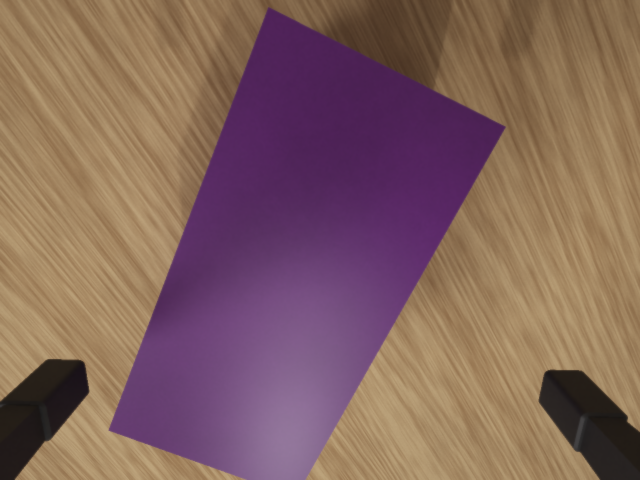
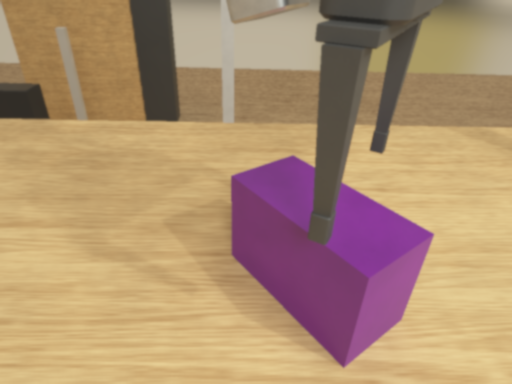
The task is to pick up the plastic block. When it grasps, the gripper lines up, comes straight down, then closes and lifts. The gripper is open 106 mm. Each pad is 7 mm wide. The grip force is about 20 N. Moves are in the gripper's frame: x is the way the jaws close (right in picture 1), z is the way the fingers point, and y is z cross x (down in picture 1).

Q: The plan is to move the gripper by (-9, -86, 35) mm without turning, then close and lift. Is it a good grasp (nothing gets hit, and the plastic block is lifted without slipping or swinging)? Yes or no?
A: No

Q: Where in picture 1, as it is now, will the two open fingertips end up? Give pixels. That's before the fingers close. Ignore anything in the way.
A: (78, 1) and (496, 12)

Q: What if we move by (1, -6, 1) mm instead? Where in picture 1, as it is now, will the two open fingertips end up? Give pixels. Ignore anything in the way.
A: (92, 349) and (545, 358)

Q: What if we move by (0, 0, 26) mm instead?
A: (134, 323) and (496, 331)
